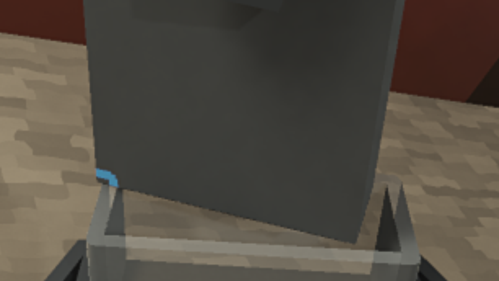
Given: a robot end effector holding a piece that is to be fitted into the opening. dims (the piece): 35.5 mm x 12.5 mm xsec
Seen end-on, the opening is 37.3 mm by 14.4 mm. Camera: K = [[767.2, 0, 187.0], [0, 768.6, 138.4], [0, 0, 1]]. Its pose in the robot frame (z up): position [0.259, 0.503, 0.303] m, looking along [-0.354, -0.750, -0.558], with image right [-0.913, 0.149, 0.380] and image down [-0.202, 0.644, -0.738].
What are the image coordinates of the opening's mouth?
(251, 207)
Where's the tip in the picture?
(234, 189)
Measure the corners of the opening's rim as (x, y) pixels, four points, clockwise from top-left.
(121, 169), (386, 183), (401, 252), (104, 234)
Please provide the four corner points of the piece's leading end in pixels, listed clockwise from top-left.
(137, 143), (365, 193), (350, 243), (104, 184)
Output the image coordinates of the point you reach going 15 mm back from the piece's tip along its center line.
(238, 93)
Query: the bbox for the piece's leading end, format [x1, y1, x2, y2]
[104, 143, 365, 243]
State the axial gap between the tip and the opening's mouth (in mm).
0.6 mm
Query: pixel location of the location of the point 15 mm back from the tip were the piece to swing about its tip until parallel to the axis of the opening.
(238, 93)
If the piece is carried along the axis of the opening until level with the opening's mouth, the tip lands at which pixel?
(234, 192)
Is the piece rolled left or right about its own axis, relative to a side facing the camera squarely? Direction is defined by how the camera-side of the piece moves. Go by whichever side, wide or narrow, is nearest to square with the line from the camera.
left
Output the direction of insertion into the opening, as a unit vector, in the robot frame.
[-0.36, 0.13, -0.92]
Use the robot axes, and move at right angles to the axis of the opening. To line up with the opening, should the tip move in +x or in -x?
-x
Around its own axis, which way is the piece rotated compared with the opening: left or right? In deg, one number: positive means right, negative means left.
-16
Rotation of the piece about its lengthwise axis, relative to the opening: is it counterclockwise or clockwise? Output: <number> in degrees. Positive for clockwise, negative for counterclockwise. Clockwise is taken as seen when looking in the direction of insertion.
16
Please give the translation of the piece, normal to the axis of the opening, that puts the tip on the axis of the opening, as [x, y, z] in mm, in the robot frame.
[-1.4, 3.7, 1.0]
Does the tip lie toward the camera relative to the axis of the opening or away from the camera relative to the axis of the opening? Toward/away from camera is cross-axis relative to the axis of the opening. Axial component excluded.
away
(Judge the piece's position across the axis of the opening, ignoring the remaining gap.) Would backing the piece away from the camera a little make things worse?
Yes
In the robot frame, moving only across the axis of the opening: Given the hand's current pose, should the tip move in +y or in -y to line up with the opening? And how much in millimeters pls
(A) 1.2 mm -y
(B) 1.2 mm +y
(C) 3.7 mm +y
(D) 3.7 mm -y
C
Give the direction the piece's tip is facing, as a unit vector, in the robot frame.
[-0.36, 0.13, -0.92]
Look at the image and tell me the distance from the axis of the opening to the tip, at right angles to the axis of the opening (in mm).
4.0 mm
